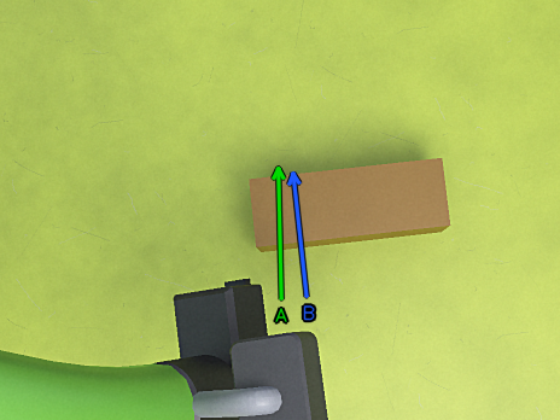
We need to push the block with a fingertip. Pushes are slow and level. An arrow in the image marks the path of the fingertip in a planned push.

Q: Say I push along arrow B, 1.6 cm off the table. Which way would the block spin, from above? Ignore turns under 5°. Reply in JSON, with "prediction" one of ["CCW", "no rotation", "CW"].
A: {"prediction": "CW"}
